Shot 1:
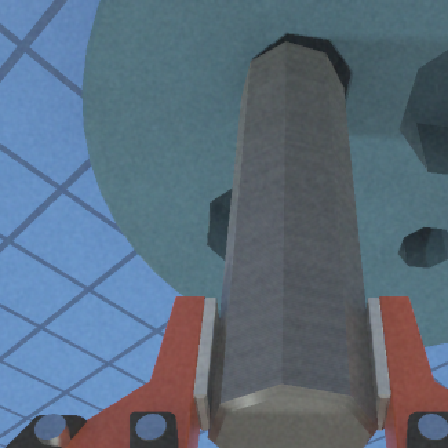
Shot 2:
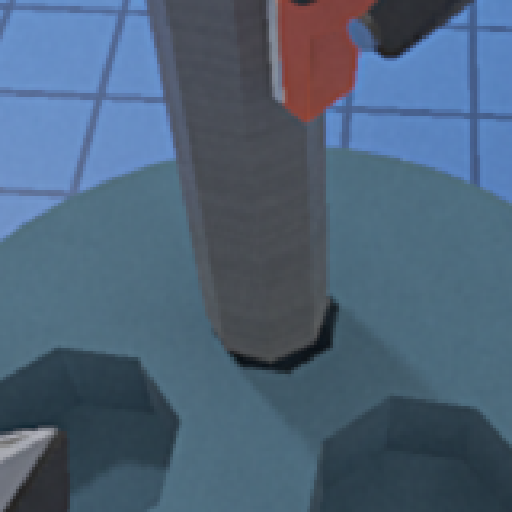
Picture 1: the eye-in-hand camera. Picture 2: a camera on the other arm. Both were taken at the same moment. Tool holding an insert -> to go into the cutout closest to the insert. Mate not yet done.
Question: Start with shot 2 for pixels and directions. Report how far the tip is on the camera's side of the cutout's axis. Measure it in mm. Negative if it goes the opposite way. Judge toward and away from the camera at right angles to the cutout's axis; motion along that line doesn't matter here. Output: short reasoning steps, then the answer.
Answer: Shot 2: tip at (267, 310), cutout at (276, 317)
Shot 1: tip at (292, 90), cutout at (299, 85)
Let g be the gap along the axis, d the offset away from shot 2's camera, and s the offset to the right in shot 2
s ≈ -1.9 mm
In shot 2 it looks 1.8 mm out along the axis: 0.53 g + 0.85 d + 0.01 s = 1.8
In shot 1 it looks 1.2 mm out along the axis: 0.48 g - 0.57 d - 0.67 s = 1.2
Solving: g = 1.4 mm, d = 1.3 mm
So: -1.3
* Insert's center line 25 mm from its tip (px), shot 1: (292, 142)
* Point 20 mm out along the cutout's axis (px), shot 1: (301, 125)
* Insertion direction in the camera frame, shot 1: [-0.01, -0.77, 0.64]
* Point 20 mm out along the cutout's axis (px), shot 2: (272, 268)
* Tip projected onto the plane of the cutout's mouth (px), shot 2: (267, 313)
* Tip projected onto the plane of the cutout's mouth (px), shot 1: (292, 87)
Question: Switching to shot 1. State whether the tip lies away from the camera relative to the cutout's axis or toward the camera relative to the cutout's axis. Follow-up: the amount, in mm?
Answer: Away, 0.6 mm
